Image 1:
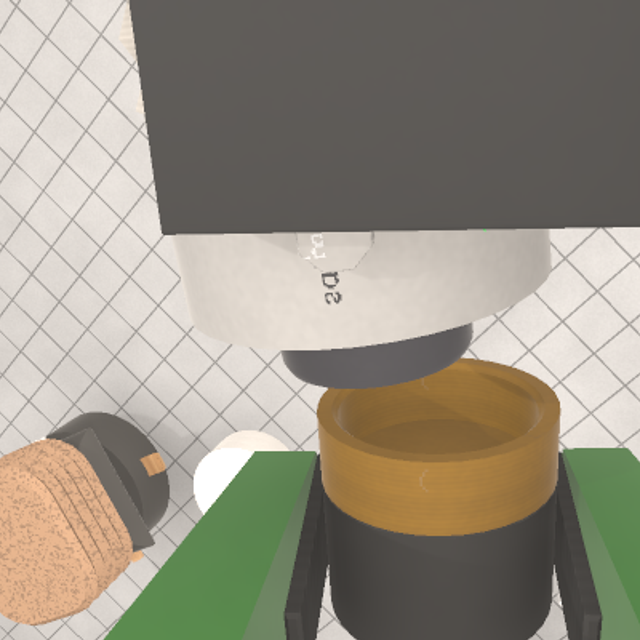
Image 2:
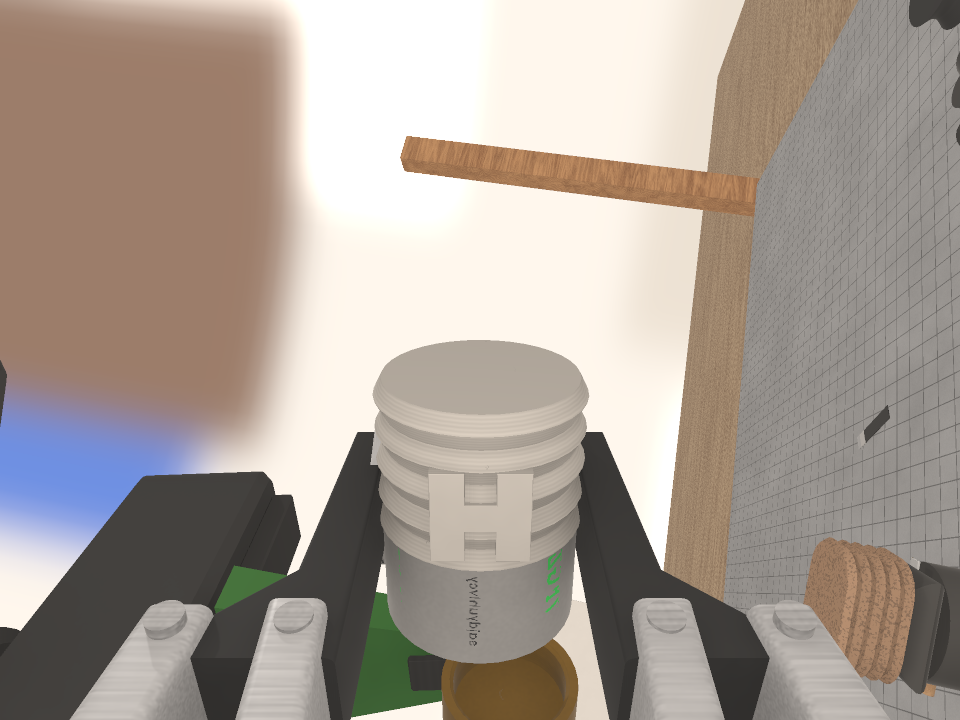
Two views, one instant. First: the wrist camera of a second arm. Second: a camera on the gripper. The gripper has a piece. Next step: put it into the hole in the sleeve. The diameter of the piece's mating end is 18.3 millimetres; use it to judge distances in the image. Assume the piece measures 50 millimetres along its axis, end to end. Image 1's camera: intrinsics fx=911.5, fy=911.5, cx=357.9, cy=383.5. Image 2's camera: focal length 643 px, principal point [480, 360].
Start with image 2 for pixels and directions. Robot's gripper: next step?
Swing the piece's rear end 5 deg nearer to the camera, pivoting on its tip. Move the piece 5.7 mm to the right and 5.3 mm nearer to the camera. Then push it straight in.
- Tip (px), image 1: [378, 350]
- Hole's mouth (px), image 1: [437, 403]
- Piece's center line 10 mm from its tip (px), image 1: [363, 249]
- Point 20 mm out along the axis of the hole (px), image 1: [434, 214]
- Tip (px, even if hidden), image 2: [479, 621]
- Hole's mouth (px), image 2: [509, 678]
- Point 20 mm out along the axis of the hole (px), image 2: [511, 598]
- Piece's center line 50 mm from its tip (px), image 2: [480, 372]
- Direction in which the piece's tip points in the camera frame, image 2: [-0.01, 0.94, 0.35]
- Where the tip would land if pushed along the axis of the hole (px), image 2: [479, 653]
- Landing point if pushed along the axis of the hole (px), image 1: [381, 428]

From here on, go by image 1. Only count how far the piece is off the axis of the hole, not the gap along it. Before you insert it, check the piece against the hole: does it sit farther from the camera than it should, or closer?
Closer
